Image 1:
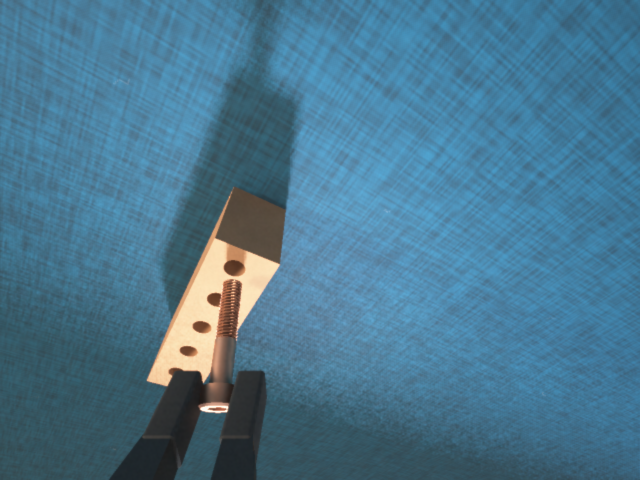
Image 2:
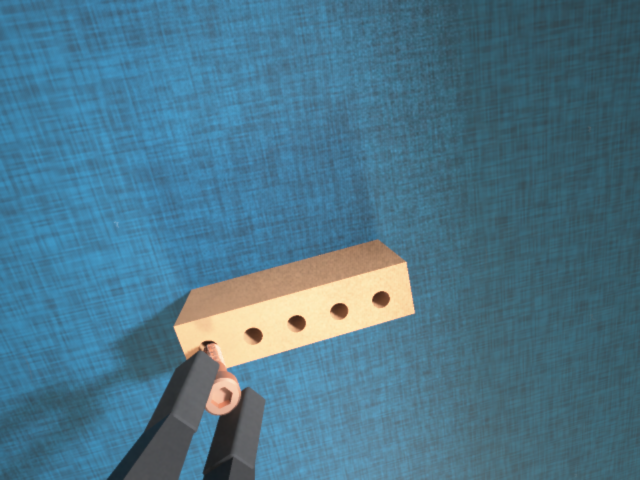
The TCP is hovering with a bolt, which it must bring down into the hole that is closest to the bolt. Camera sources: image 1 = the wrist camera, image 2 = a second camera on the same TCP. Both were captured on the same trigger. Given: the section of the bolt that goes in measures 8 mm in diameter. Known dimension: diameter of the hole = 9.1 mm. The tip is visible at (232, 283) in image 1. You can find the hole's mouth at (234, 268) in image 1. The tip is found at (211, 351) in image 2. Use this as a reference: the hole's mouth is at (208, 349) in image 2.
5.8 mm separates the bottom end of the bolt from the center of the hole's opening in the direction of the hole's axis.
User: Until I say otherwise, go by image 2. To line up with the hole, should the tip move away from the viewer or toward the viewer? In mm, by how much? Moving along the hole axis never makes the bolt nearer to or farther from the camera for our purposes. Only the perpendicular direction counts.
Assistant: 2.5 mm away
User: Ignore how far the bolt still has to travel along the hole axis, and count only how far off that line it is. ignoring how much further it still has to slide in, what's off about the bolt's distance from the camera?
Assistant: it's too close
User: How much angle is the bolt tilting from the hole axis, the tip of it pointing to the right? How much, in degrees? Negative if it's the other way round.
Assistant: -8
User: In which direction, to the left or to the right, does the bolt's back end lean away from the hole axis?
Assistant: Right
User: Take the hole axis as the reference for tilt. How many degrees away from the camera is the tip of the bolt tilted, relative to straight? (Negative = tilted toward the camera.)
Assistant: 16°
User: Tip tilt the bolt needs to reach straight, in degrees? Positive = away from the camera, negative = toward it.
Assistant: -16°
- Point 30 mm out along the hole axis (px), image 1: (219, 325)
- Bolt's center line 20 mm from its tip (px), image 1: (227, 330)
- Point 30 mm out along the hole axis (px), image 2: (197, 391)
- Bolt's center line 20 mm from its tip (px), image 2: (215, 367)
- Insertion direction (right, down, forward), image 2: [-0.15, -0.26, 0.95]
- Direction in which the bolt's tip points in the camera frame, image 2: [-0.35, -0.03, 0.93]
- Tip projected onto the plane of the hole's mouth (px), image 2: (213, 344)
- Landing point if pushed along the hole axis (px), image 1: (235, 273)
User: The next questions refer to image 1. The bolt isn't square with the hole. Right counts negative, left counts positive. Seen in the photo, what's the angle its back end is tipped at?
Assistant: -7°
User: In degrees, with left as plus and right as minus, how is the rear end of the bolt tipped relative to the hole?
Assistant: -7°
